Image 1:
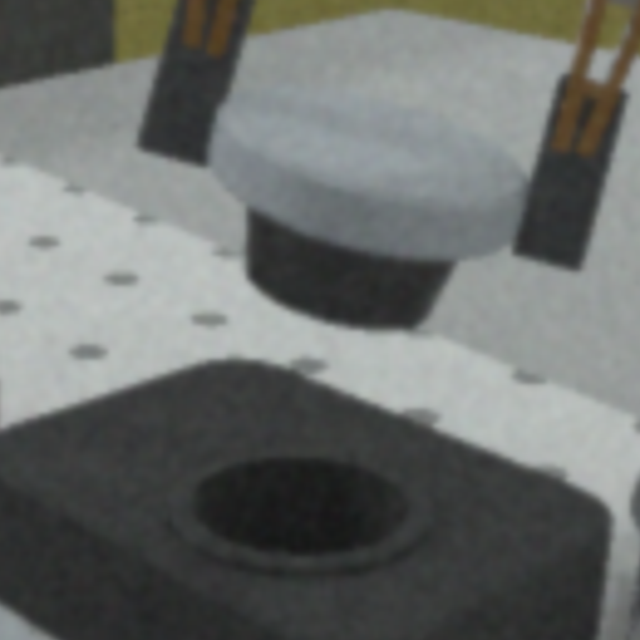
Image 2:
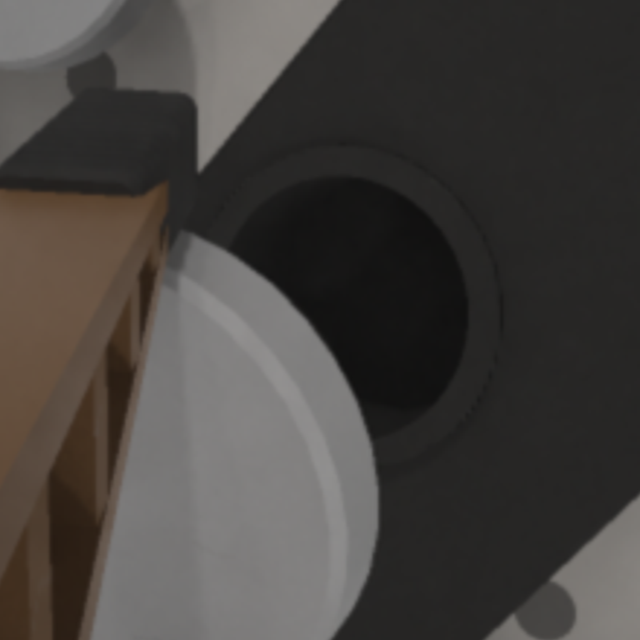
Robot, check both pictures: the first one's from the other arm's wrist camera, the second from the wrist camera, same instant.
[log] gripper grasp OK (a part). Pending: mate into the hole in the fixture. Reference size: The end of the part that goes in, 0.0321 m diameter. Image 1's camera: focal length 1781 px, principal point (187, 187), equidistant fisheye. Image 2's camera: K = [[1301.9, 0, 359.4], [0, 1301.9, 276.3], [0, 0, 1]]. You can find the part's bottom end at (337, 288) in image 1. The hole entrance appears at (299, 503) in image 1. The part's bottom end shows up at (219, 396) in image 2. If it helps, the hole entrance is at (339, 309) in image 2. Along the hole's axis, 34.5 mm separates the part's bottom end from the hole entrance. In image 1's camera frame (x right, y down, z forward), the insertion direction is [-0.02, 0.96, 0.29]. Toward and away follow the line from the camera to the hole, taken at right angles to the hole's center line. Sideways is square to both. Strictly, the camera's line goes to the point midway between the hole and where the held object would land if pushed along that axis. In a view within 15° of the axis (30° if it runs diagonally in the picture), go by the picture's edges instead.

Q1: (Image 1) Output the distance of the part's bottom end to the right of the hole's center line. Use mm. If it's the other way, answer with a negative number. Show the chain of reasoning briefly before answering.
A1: Leading end at (337, 288), hole at (299, 503)
Gap along the axis ≈ 34.5 mm
Pushed straight in, it lands at (327, 503)
Its miss has a component of 27.5 px to the right
Scale that way ≈ 6.63 px/mm
Offset = 27.5 / 6.63 = 4.1 mm
=> +4.1
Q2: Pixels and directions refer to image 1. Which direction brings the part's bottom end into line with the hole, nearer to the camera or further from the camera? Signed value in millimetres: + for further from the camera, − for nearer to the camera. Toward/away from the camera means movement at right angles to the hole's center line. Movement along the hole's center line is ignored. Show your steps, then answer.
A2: Image 1: leading end at (337, 288), hole at (299, 503)
Image 2: leading end at (219, 396), hole at (339, 309)
Let g be the gap along the axis, d the offset away from image 1's camera, and s the offset to the right in image 1
s ≈ 4.1 mm
In image 1 it looks 31.0 mm out along the axis: 0.89 g + 0.45 d = 31.0
In image 2 it looks 13.9 mm out along the axis: 0.38 g - 0.87 d + 0.33 s = 13.9
Solving: g = 34.5 mm, d = 0.6 mm
=> -0.6
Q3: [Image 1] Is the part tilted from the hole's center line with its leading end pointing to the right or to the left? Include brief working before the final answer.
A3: Leading end at (337, 288)
20 mm back along its center line: (371, 160)
If it were straight, that would be at (343, 154)
The difference has a component of 27.9 px to the right
At about 7.12 px/mm, that's 27.9 / 7.12 = 3.9 mm
Its back end leans asin(3.9 / 20) = 11° that way, so its leading end points to the left
=> Left
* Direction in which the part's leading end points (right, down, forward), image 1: [-0.21, 0.92, 0.33]
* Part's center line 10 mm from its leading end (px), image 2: (168, 438)
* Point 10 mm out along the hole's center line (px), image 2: (308, 320)
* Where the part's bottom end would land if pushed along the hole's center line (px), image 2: (343, 343)
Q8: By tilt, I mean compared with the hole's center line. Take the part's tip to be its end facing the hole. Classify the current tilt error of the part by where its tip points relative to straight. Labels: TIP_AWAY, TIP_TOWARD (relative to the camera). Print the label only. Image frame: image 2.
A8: TIP_TOWARD
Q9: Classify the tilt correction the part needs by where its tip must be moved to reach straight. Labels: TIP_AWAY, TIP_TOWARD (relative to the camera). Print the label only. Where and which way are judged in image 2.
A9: TIP_AWAY
